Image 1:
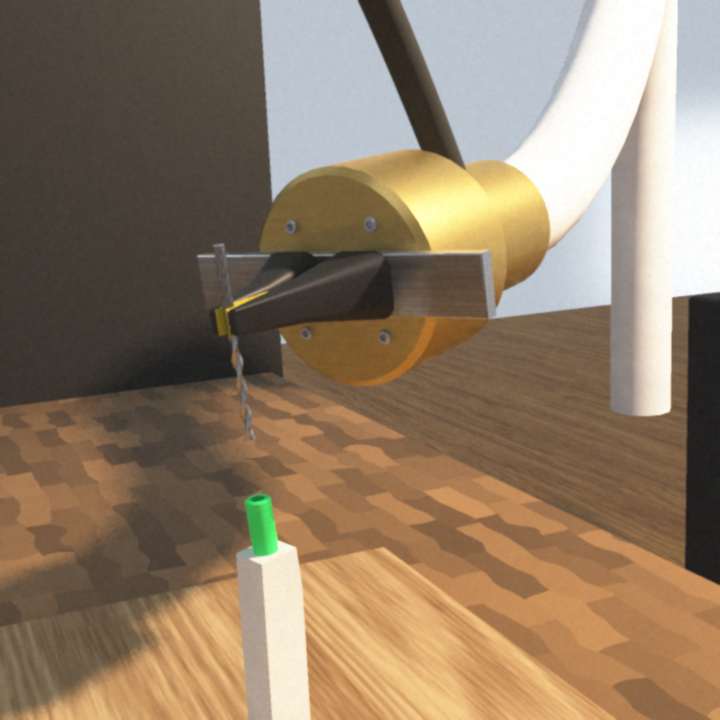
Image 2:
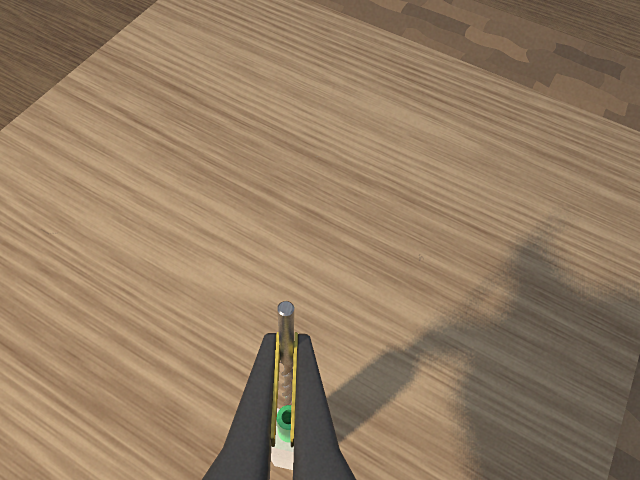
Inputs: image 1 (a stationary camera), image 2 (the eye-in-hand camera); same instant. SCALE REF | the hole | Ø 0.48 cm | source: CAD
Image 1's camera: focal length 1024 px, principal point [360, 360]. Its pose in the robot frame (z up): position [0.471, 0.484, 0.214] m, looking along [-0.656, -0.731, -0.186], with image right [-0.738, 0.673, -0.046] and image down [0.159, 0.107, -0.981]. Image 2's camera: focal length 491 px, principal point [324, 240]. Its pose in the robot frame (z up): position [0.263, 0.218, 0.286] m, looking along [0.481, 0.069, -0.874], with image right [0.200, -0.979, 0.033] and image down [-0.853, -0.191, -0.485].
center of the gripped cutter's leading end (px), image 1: [249, 439]
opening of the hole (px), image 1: [257, 498]
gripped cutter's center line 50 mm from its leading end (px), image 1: [224, 282]
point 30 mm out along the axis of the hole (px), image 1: [243, 408]
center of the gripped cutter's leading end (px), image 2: [287, 401]
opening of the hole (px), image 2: [288, 416]
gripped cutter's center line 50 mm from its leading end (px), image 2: [286, 331]
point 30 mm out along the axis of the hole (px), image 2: [288, 387]
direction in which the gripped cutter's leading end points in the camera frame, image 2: [-0.05, 0.57, 0.82]
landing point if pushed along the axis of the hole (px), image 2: [288, 419]
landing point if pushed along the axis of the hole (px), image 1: [259, 498]
